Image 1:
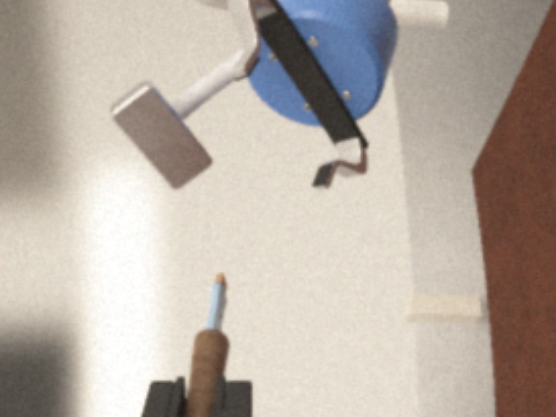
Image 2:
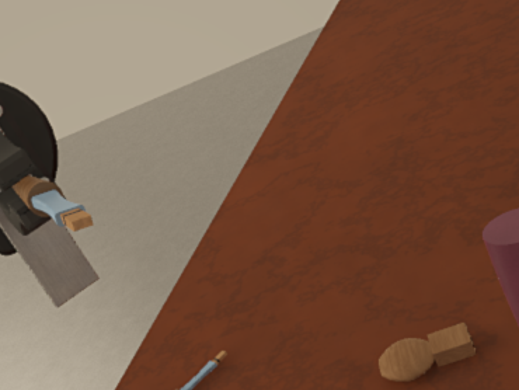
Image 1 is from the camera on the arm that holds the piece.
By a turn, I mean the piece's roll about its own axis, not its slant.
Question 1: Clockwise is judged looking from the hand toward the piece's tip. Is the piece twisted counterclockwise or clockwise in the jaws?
Counterclockwise
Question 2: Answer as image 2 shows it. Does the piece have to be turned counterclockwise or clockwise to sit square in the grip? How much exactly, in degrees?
16° counterclockwise
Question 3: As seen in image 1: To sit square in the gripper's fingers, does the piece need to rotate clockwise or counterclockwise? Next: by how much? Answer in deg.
16° clockwise
